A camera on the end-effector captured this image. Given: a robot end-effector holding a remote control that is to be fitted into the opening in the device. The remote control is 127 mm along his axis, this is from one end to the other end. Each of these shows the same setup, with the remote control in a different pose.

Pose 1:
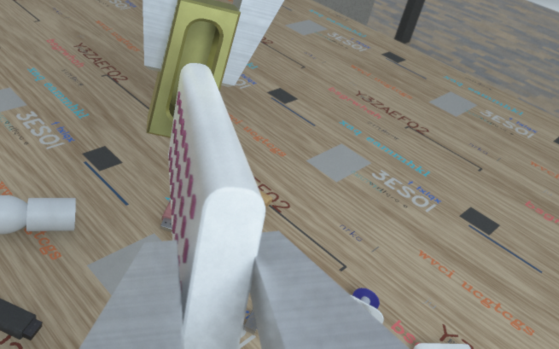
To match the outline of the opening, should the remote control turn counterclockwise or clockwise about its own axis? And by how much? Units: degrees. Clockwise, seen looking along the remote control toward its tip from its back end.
5° clockwise

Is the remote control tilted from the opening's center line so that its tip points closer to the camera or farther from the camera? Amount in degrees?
2° farther

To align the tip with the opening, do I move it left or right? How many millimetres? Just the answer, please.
6 mm right

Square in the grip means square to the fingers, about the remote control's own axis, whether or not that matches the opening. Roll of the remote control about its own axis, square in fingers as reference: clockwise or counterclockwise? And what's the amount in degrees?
12° clockwise
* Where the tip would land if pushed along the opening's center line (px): [187, 101]
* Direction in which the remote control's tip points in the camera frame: [-0.09, -0.27, 0.96]

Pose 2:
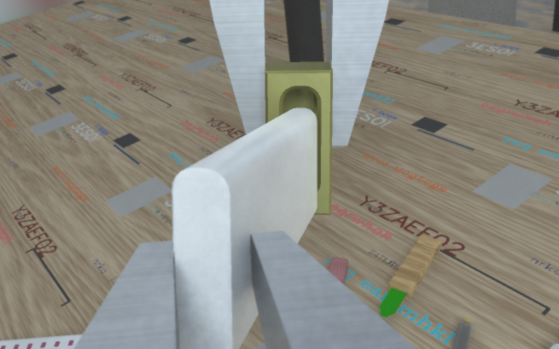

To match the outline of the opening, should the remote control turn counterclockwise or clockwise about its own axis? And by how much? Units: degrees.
1° clockwise

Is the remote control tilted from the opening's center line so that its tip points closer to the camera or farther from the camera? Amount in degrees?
9° farther

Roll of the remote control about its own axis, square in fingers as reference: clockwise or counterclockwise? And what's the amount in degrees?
3° clockwise
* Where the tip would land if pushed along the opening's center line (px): [300, 158]
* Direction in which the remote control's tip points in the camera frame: [0.33, -0.09, 0.94]

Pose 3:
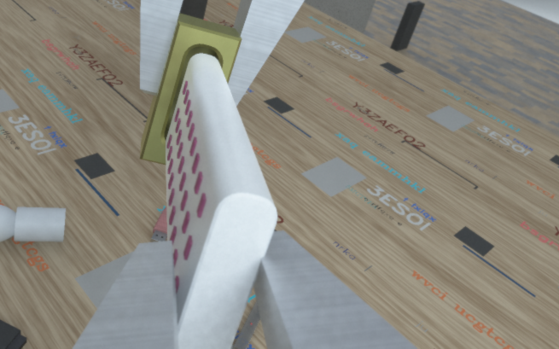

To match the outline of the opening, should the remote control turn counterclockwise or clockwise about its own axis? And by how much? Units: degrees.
0°

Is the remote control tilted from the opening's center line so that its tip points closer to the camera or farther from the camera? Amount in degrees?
0°

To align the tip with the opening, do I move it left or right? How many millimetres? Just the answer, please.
0 mm

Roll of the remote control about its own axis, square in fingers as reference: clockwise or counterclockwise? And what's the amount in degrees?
19° clockwise
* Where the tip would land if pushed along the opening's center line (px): [191, 100]
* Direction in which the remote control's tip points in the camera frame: [-0.08, -0.31, 0.95]

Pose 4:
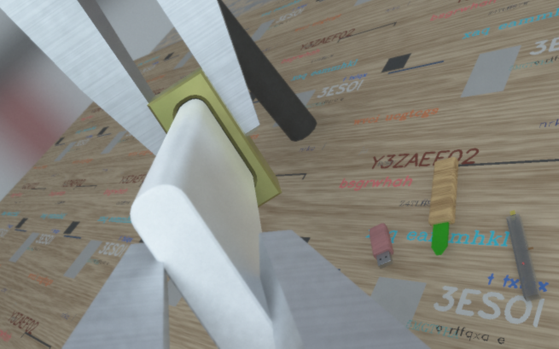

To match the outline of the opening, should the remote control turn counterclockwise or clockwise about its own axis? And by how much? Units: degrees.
0°

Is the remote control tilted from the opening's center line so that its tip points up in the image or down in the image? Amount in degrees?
0°

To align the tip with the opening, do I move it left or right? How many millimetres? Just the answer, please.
0 mm

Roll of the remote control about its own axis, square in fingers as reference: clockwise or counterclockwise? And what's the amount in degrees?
29° counterclockwise
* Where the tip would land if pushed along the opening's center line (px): [215, 146]
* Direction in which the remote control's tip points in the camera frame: [0.03, -0.14, 0.99]

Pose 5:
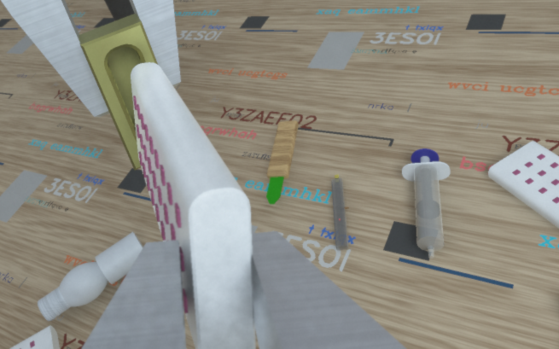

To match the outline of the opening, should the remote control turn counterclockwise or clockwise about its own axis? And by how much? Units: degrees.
16° counterclockwise

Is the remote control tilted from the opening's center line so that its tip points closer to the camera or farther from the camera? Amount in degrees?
1° farther

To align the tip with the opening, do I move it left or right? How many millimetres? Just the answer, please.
1 mm left

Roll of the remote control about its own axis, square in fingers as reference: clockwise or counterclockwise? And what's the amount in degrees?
0°
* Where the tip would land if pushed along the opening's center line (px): [144, 101]
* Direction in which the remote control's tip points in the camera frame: [-0.23, -0.27, 0.94]
